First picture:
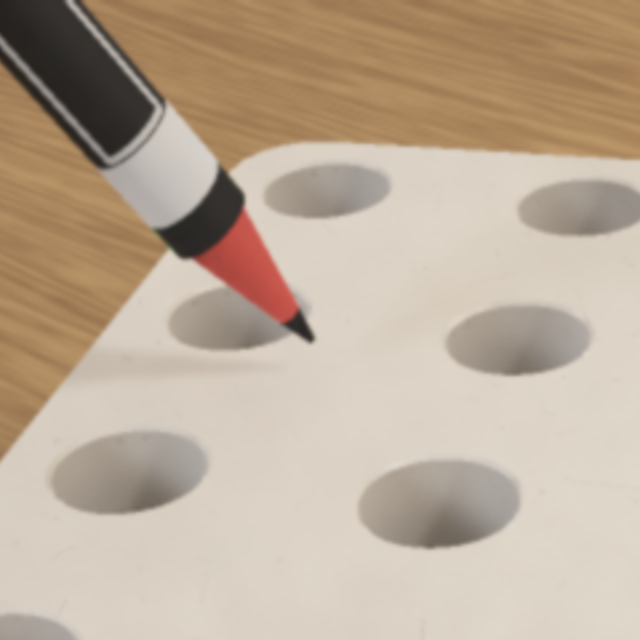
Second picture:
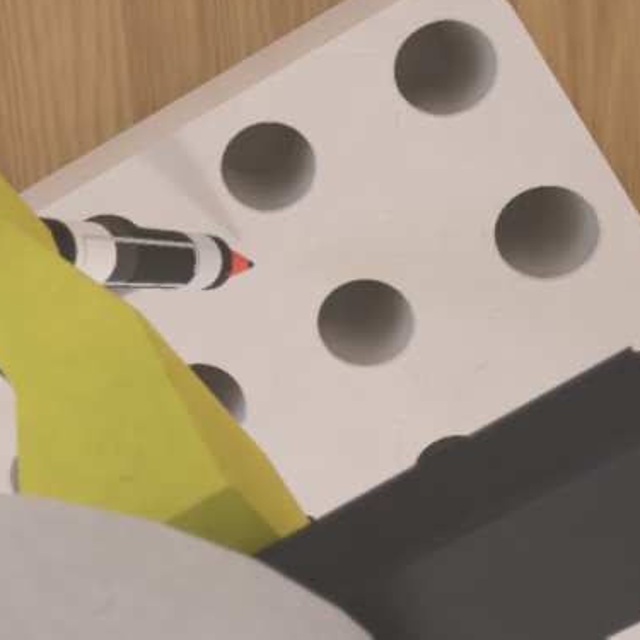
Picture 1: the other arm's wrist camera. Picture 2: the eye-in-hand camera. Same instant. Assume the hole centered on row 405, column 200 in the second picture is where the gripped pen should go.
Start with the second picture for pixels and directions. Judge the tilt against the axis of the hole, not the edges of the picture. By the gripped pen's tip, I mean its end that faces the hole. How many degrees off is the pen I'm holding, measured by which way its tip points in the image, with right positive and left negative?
26°

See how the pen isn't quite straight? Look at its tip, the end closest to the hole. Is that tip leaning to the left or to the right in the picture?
Right

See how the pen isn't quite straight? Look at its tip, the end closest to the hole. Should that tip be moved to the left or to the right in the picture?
Left

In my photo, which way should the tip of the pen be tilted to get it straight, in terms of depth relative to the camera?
Toward the camera

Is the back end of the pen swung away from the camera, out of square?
No

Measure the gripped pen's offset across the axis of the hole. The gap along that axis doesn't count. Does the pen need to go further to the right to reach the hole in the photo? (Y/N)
N

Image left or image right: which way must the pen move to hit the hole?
Image left

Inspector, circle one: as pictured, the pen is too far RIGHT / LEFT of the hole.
Right

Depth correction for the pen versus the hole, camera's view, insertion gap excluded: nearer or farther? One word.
farther
